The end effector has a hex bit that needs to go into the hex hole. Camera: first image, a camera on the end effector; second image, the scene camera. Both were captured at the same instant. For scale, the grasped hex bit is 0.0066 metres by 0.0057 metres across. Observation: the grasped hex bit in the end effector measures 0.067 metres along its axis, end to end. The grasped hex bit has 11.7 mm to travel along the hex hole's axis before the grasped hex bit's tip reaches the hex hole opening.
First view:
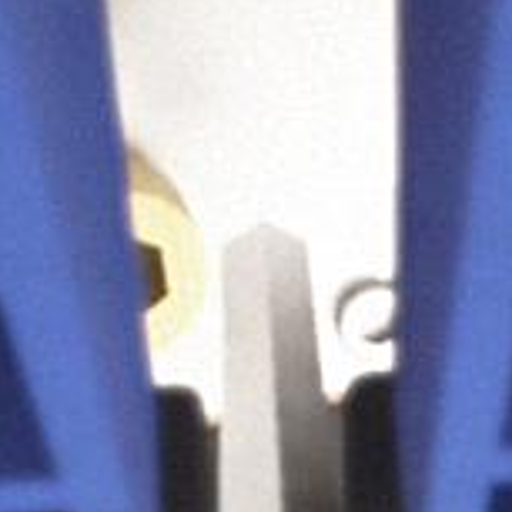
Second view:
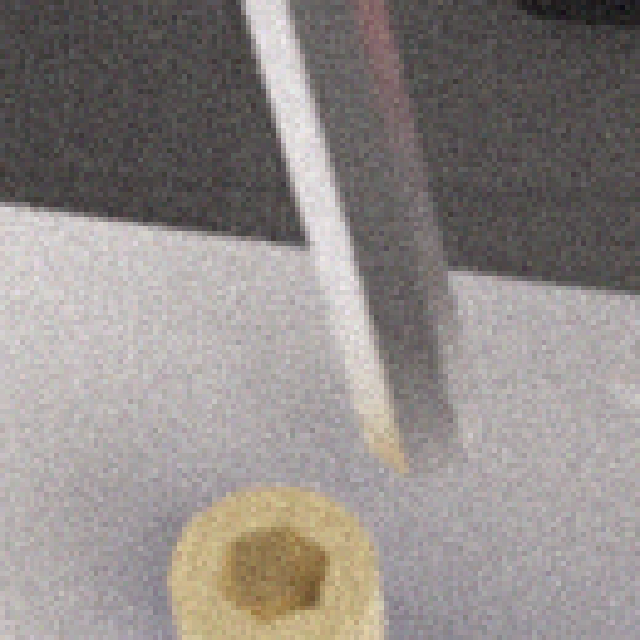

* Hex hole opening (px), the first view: (123, 279)
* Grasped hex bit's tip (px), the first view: (265, 266)
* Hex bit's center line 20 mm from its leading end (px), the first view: (272, 382)
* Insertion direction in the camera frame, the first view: [-0.13, -0.54, 0.83]
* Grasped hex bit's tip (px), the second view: (426, 436)
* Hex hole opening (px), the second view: (274, 573)
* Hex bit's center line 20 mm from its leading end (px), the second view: (367, 204)
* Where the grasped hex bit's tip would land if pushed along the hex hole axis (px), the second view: (432, 548)
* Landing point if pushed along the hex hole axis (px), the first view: (240, 210)
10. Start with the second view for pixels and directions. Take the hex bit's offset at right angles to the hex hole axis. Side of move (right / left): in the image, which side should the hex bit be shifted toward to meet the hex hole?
Left
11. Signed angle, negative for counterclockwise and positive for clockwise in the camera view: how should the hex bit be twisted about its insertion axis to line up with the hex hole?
-4°
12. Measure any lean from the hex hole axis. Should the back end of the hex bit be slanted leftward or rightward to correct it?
It should be slanted rightward.
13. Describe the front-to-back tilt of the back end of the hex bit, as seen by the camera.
Leaning away from the camera
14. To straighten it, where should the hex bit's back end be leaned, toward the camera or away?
It should be leaned toward the camera.
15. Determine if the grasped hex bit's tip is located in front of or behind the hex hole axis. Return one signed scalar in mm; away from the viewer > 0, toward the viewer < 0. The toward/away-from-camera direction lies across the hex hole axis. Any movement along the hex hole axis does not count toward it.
1
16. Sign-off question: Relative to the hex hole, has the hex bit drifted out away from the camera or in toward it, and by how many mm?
Out away from the camera, 1 mm
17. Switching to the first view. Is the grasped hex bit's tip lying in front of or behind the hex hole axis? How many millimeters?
2 mm in front
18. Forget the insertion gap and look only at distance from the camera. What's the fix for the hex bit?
Move it away from the camera.
